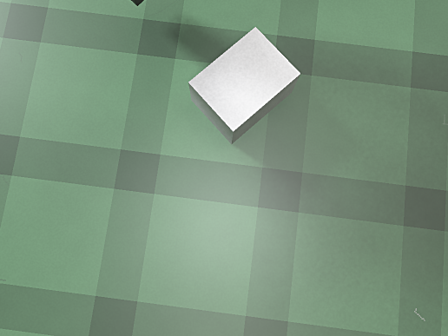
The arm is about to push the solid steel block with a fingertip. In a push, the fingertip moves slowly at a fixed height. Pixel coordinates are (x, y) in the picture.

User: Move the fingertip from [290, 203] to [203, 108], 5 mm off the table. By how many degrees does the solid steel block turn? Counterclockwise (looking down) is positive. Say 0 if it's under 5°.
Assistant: -53
